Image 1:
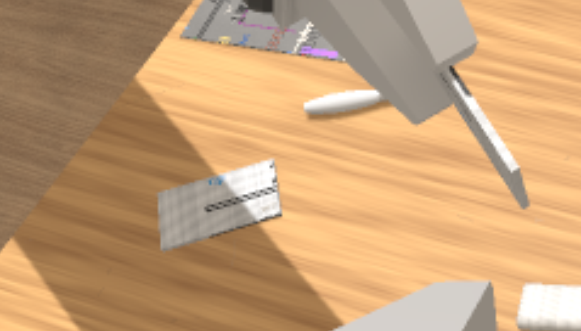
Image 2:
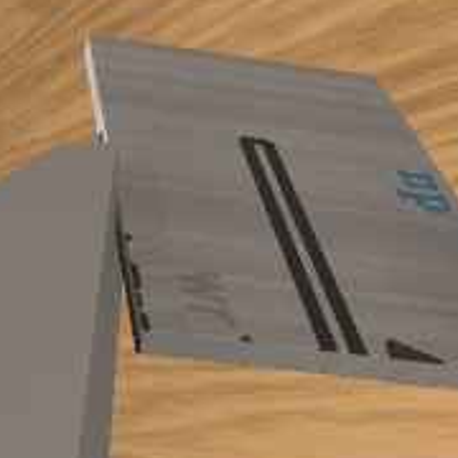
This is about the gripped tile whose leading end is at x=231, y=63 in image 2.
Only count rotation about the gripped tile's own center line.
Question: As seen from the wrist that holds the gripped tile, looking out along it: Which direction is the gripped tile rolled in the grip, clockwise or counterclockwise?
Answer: Clockwise
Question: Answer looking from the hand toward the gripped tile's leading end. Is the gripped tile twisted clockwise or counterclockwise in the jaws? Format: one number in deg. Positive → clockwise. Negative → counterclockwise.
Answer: 14
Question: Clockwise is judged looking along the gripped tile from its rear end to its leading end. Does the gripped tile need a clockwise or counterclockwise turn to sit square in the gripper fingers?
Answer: Counterclockwise
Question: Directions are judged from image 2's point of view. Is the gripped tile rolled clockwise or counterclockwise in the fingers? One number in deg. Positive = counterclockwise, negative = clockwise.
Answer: -14
